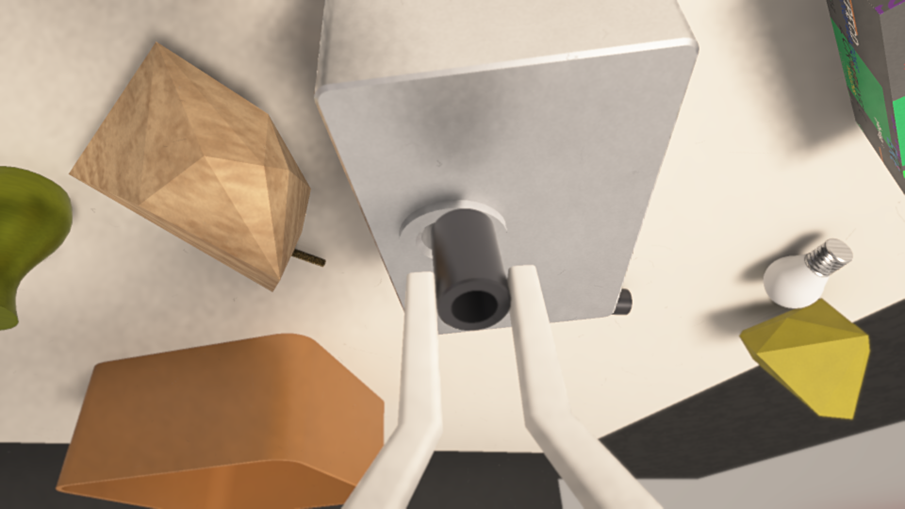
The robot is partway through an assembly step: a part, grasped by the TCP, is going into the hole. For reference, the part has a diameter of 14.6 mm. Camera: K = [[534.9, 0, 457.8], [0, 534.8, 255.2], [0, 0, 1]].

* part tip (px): [462, 234]
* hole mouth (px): [453, 241]
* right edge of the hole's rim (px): [485, 238]
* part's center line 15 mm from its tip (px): [470, 280]
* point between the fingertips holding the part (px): [471, 281]
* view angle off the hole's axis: 56 deg
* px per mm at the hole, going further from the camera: 2.1
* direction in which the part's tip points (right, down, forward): [-0.09, -0.65, 0.75]
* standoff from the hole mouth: 12 mm
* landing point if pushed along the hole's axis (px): [459, 192]
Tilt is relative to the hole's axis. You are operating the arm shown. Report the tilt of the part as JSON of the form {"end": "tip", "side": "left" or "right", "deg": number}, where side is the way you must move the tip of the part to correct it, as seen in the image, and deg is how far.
{"end": "tip", "side": "right", "deg": 2}
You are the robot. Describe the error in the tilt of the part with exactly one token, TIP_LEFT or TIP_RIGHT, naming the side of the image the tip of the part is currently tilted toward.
TIP_LEFT
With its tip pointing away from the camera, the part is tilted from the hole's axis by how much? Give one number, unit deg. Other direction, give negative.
17
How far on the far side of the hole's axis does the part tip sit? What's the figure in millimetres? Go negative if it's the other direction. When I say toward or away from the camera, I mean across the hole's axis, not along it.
-20
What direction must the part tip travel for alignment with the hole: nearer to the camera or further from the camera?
further
